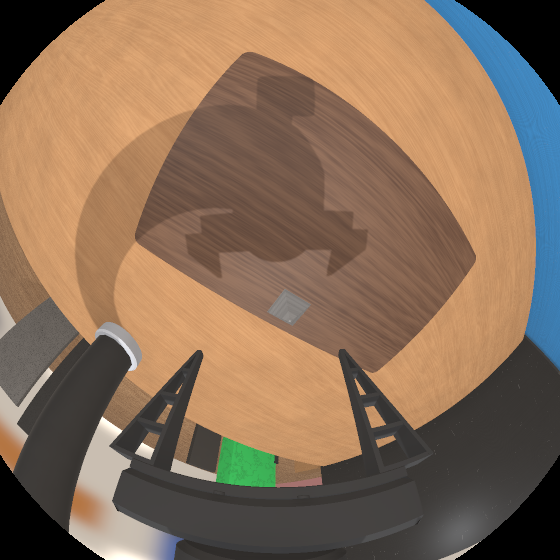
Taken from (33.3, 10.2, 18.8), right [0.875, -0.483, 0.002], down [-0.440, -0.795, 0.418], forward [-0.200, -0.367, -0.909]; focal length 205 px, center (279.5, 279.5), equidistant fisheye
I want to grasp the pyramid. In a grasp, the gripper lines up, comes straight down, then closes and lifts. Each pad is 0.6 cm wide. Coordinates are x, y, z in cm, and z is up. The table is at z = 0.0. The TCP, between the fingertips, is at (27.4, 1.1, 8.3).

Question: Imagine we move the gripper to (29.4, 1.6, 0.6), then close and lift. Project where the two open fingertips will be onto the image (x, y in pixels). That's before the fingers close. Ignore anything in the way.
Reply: (236, 290) and (336, 288)

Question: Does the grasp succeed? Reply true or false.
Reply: false

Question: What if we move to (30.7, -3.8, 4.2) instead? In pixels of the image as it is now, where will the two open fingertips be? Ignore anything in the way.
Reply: (273, 345) and (373, 339)

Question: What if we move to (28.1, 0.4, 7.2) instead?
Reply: (218, 347) and (346, 344)

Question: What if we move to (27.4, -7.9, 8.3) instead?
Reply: (264, 408) and (364, 400)

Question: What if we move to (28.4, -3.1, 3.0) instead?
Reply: (251, 340) and (349, 336)

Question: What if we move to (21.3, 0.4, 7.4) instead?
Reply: (166, 367) and (271, 374)

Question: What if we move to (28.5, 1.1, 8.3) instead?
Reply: (213, 349) and (352, 346)

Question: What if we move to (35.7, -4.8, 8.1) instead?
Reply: (334, 362) and (434, 346)

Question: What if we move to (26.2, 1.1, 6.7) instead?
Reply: (197, 344) and (320, 344)
